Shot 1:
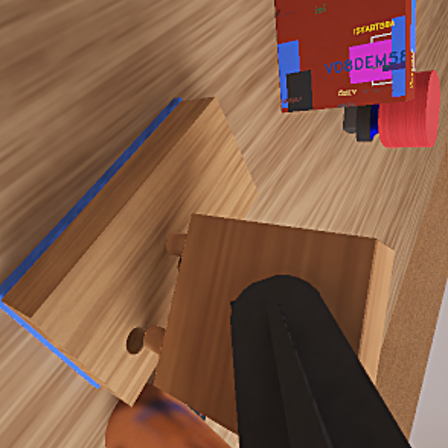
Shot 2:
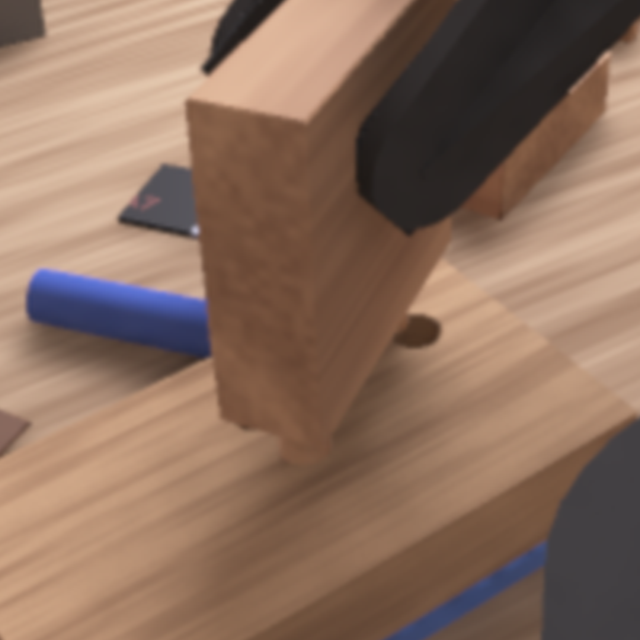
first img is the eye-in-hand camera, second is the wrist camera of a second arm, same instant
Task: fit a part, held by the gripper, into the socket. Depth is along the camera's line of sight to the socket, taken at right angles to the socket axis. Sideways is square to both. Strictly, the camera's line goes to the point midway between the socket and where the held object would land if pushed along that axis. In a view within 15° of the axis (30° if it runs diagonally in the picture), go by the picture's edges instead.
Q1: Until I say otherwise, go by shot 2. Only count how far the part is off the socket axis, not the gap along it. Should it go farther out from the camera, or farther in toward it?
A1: Farther out from the camera, 5.5 mm.

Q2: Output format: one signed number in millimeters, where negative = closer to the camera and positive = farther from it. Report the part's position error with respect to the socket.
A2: -5.5

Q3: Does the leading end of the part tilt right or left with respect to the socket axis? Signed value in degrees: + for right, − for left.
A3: 0

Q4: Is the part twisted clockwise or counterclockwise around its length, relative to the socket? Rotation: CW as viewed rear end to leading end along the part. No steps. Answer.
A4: counterclockwise

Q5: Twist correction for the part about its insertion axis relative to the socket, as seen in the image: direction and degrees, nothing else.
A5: clockwise 31°

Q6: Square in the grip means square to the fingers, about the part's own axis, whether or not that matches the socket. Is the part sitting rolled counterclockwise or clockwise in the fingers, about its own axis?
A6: counterclockwise
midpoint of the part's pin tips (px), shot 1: (162, 288)
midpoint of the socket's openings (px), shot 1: (162, 300)
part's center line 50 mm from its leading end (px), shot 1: (286, 330)
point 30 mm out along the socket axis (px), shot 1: (227, 322)
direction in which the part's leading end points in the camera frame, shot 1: [-0.72, -0.07, 0.69]
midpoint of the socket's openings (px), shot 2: (337, 369)
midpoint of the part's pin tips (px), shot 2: (345, 383)
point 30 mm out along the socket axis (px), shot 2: (331, 235)
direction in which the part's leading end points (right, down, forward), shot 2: [-0.02, 0.78, 0.63]
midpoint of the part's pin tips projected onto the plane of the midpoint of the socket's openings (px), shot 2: (346, 389)
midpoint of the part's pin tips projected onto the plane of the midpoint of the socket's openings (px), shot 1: (159, 287)
